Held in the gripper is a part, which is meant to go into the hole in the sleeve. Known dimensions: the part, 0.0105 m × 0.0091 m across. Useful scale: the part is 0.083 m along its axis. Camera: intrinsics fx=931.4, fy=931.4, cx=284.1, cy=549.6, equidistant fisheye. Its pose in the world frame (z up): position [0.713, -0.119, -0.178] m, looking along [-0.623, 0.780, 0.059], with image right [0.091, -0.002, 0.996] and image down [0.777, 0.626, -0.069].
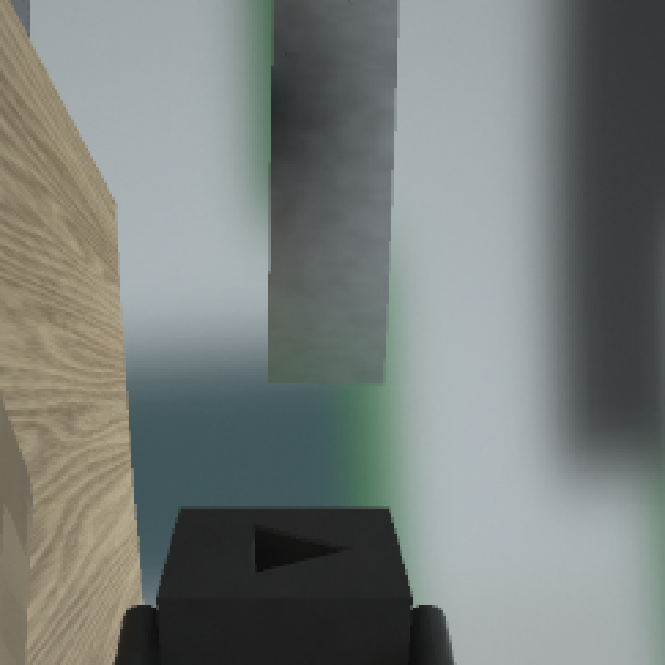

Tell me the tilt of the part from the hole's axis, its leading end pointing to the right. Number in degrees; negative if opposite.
-0.9
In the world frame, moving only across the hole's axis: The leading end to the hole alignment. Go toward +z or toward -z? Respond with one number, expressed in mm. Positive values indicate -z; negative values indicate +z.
3.2
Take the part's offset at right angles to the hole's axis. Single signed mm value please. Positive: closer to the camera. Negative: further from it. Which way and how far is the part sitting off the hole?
5.7
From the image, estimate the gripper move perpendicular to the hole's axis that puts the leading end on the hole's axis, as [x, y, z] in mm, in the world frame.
[-5.5, 2.6, -3.2]
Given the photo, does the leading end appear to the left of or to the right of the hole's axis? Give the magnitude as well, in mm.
3.8 mm right
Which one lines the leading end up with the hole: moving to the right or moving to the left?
Left
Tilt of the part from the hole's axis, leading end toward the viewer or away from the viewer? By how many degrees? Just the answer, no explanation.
0.4° away
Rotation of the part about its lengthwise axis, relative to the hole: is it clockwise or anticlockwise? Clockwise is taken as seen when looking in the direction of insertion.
Clockwise
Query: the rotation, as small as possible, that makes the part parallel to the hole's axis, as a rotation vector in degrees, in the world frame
[1, 0, -1]
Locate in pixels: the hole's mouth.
(284, 547)
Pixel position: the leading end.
(323, 375)
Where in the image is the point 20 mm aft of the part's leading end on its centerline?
(329, 159)
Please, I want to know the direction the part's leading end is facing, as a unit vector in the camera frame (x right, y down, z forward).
[-0.02, 0.90, 0.43]
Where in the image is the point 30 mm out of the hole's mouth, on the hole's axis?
(284, 264)
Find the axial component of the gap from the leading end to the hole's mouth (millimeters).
20.4
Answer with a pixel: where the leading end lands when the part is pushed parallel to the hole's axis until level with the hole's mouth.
(320, 572)
